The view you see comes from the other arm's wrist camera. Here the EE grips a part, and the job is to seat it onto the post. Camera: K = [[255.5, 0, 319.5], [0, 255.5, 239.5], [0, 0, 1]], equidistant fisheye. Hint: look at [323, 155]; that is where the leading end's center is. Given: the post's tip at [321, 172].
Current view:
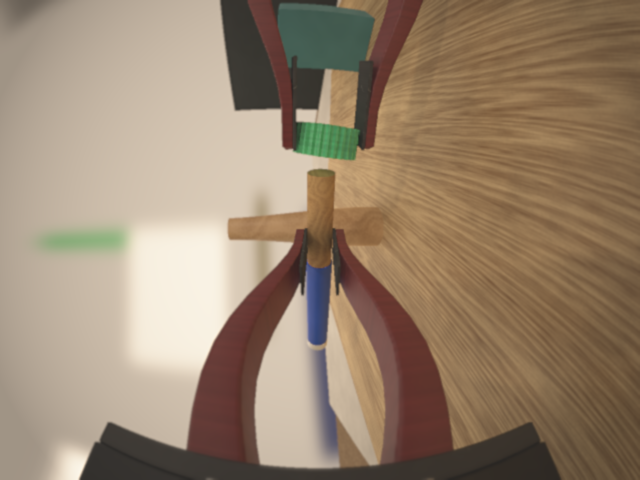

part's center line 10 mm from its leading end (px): [327, 133]
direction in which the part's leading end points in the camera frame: [-0.13, 0.91, 0.39]
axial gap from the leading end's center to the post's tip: 9.6 mm
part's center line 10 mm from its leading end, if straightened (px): [324, 133]
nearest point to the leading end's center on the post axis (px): [321, 153]
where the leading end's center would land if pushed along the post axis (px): [323, 175]
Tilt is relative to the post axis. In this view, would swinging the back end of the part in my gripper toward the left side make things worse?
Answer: No
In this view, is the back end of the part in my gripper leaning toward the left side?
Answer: No
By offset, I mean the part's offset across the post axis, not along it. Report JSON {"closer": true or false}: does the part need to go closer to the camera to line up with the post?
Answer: {"closer": false}
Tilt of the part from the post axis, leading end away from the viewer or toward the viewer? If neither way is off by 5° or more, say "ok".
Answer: toward
